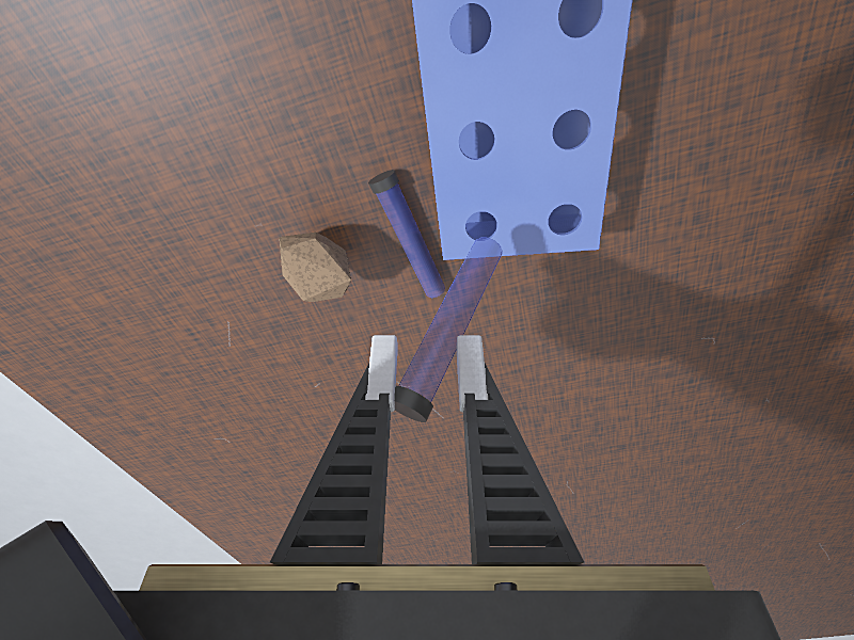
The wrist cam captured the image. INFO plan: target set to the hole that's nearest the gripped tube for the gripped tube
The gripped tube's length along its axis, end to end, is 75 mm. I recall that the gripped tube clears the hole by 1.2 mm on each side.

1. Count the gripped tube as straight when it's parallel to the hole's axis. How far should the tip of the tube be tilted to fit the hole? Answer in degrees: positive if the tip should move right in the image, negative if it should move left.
-22°

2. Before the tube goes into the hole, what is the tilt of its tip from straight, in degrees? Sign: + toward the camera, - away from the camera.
+22°

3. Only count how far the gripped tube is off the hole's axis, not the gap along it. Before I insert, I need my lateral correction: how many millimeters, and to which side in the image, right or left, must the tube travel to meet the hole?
3.0 mm, left

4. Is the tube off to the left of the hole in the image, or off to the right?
It's off to the right.

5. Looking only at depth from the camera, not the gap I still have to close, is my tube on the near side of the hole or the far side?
It's on the near side.
